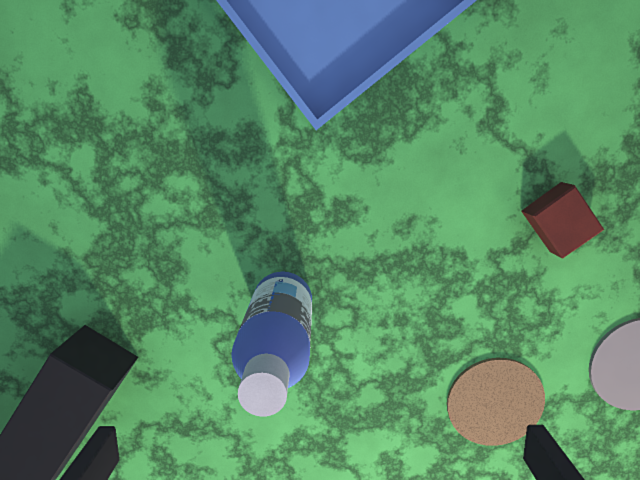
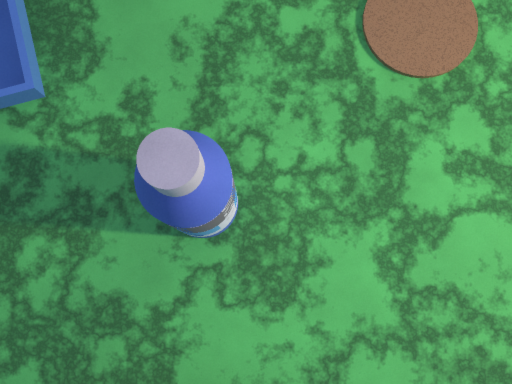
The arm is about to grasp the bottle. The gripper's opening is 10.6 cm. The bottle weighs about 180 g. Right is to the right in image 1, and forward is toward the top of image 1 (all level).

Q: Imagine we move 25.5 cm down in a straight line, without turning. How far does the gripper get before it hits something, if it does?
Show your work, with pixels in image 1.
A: Path of the gripper's tip: [321, 443] to [320, 230]
Height above the table: 27.6 cm to 2.2 cm
Nothing is in the way.
Answer: All the way
